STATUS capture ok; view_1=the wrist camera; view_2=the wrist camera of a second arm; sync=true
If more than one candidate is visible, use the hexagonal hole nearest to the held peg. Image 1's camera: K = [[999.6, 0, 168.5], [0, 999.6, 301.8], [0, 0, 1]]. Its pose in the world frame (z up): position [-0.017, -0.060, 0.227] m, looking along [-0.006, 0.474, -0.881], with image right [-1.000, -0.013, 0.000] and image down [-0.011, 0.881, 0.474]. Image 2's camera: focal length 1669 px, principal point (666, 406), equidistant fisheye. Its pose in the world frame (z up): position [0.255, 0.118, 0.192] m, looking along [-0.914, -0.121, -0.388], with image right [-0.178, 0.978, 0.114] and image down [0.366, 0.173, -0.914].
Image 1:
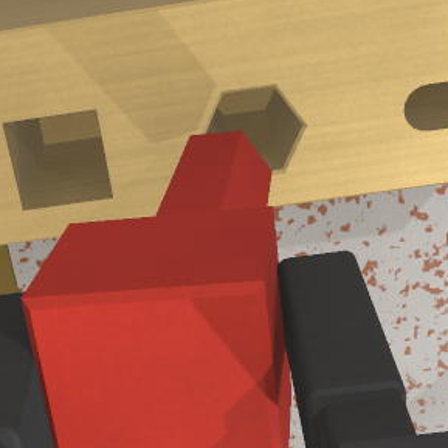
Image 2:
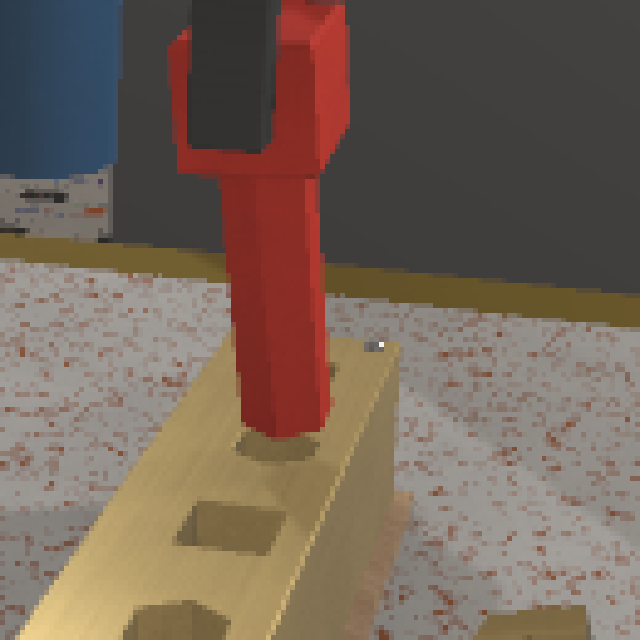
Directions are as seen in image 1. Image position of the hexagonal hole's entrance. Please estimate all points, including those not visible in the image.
(253, 133)

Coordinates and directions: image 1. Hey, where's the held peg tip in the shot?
(221, 176)

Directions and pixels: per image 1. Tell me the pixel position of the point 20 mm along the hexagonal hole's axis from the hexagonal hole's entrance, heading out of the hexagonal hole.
(261, 171)

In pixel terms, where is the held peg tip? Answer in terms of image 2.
(287, 415)

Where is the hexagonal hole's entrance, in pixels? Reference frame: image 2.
(276, 443)

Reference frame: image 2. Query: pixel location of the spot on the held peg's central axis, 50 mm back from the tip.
(268, 180)

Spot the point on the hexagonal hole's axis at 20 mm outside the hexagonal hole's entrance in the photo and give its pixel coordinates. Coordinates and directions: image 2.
(278, 352)

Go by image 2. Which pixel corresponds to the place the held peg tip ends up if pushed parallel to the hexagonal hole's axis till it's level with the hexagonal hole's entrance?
(286, 460)

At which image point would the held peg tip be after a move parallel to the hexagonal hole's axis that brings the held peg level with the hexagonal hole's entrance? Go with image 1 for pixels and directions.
(218, 157)

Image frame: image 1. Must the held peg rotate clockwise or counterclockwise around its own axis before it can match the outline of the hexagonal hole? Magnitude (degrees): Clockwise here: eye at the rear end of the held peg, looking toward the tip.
0 degrees

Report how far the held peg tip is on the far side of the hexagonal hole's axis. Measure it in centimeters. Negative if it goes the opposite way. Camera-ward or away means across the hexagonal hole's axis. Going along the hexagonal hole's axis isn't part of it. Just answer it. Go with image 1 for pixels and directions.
0.35

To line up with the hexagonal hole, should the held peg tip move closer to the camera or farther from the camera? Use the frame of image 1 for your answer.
closer

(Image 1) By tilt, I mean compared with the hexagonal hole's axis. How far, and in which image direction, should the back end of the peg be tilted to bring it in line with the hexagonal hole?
7° to the right

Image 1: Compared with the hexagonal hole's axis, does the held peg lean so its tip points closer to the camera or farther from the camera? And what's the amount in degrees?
farther, 5 degrees
